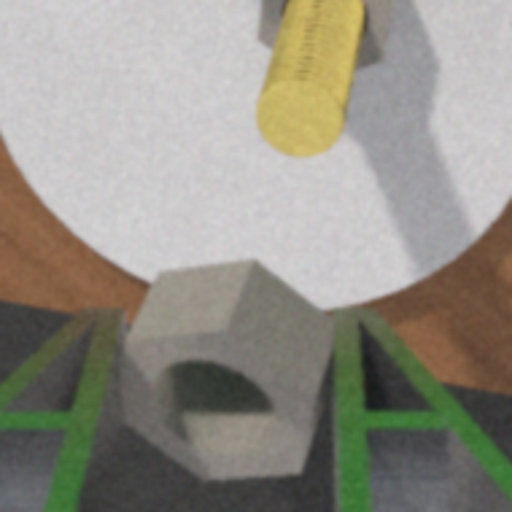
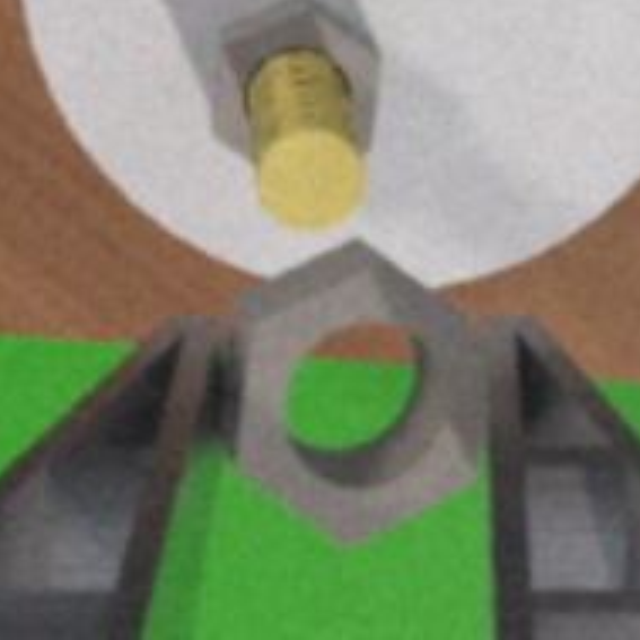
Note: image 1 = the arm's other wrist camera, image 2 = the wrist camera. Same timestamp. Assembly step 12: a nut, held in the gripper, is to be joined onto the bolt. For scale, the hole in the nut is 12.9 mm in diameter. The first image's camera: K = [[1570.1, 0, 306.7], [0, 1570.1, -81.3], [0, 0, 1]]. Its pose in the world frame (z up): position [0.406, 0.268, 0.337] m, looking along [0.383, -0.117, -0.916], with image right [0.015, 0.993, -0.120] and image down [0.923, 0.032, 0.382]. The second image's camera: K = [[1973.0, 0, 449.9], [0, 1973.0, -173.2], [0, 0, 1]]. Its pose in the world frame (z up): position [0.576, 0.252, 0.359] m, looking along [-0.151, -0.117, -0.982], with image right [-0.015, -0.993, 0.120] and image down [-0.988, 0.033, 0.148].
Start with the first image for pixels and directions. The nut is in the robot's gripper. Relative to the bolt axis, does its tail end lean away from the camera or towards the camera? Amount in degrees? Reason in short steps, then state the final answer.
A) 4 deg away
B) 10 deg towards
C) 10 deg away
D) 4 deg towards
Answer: Leading end at (243, 333)
10 mm back along its center line: (214, 406)
If it were straight, that would be at (227, 397)
The difference has a component of 13.7 px away from the camera
At about 8.12 px/mm, that's 13.7 / 8.12 = 1.7 mm
Its tail end leans asin(1.7 / 10) = 10° that way, so its leading end points towards the camera
Final answer: C
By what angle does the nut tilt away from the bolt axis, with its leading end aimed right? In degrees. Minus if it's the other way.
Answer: 6
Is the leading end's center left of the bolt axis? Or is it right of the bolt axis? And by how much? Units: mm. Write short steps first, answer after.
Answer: Leading end at (243, 333), bolt at (299, 120)
Gap along the axis ≈ 45.4 mm
Pushed straight on, it lands at (298, 114)
Its miss has a component of 1.9 px left
Scale that way ≈ 7.72 px/mm
Offset = 1.9 / 7.72 = 0.2 mm
Final answer: Left, 0.2 mm
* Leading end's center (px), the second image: (339, 370)
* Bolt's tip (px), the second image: (310, 181)
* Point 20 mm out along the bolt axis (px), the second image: (321, 249)
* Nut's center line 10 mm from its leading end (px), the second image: (365, 404)
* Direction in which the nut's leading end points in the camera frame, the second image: [-0.26, 0.00, 0.97]
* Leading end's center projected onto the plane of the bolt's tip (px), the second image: (311, 189)
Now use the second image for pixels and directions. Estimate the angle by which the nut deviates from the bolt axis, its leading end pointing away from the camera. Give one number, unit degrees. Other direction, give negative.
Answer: 7
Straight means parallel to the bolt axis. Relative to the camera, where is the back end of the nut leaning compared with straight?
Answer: Toward the camera
